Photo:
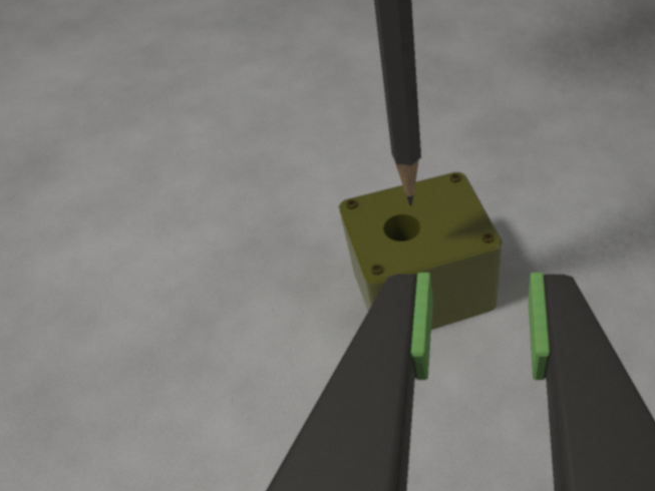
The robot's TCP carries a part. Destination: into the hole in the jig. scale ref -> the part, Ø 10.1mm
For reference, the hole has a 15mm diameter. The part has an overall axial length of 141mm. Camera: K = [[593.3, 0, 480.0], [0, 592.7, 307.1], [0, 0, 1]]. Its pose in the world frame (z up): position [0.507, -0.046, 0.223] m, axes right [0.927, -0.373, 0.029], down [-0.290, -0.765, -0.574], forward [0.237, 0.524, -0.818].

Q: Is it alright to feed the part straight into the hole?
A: No. Move the part 0.0043 m left and 0.0114 m away from the camera. Then guide it straight in.

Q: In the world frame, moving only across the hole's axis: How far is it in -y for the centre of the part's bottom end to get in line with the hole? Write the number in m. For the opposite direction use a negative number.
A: -0.0121

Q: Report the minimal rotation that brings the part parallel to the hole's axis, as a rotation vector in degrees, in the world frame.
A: [0, 0, 0]

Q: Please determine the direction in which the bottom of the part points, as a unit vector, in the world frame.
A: [0.00, 0.01, -1.00]

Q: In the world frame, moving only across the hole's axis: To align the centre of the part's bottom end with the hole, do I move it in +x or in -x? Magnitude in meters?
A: -x, 0.0015 m

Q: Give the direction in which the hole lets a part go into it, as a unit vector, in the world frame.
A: [0.00, 0.00, -1.00]

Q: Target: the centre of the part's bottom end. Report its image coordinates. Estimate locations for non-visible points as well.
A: (410, 204)

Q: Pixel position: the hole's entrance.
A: (401, 227)

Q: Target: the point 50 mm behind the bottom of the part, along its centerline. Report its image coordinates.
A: (400, 83)

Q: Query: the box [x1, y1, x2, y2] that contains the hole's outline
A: [383, 214, 420, 241]

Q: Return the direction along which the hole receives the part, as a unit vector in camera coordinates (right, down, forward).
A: [-0.03, 0.57, 0.82]

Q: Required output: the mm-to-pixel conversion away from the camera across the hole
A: 1.8

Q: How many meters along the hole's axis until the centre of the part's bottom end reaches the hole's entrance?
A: 0.0238 m

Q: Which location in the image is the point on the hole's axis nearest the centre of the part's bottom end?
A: (396, 184)

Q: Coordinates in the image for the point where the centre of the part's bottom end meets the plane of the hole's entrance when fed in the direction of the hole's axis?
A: (414, 247)
